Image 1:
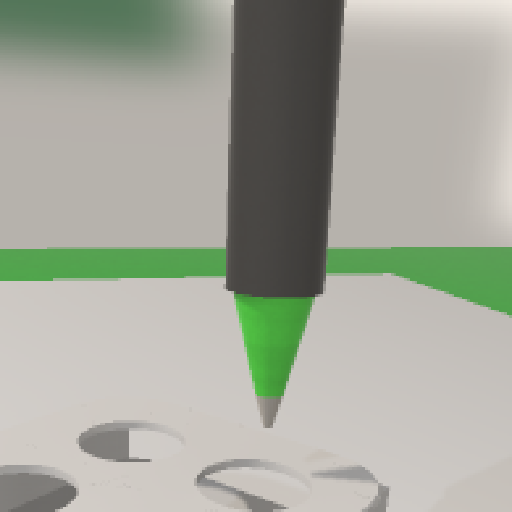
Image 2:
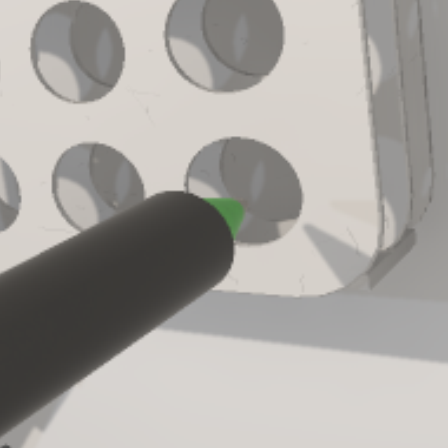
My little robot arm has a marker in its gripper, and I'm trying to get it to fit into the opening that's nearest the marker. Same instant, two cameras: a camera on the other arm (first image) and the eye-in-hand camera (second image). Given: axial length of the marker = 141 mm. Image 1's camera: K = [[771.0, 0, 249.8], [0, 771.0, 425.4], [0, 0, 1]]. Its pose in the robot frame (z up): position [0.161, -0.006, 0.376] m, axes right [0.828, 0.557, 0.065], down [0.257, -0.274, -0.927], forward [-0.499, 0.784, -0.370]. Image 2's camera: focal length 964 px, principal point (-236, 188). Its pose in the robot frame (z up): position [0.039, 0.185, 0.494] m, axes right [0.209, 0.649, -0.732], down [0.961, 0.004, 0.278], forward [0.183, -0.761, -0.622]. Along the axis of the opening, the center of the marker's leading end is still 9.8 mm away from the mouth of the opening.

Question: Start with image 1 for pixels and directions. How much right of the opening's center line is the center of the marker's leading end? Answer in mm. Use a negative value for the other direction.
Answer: 1.7
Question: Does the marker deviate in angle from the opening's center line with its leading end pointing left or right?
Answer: Right
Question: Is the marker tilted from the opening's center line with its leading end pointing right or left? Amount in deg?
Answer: Right, 2 degrees
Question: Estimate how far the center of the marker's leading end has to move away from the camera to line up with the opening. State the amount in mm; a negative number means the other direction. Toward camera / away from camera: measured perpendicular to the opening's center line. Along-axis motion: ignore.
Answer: -4.5
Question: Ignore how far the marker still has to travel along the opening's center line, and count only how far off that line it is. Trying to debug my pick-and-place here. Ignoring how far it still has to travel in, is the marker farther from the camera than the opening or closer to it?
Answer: Farther
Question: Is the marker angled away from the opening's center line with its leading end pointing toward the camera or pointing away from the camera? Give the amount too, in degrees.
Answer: Toward, 2 degrees
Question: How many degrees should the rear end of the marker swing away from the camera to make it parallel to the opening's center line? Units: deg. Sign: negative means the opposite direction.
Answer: -2
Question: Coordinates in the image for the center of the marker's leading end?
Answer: (267, 426)
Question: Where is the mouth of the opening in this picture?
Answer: (254, 483)
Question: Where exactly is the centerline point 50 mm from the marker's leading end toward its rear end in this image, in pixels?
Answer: (281, 141)
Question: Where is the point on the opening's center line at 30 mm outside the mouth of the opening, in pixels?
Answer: (265, 326)
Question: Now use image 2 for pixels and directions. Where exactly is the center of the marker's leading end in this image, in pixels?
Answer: (244, 203)
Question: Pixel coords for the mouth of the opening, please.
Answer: (240, 192)
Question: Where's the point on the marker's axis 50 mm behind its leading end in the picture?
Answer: (105, 287)
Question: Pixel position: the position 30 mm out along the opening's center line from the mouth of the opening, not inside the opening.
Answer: (166, 241)
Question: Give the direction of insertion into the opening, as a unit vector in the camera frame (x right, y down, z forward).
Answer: [0.73, -0.28, 0.62]
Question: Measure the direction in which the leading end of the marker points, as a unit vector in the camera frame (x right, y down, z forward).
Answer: [0.73, -0.24, 0.64]
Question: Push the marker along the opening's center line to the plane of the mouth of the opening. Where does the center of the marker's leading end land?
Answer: (266, 188)
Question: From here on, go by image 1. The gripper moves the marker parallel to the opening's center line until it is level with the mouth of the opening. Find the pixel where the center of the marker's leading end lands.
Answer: (263, 474)
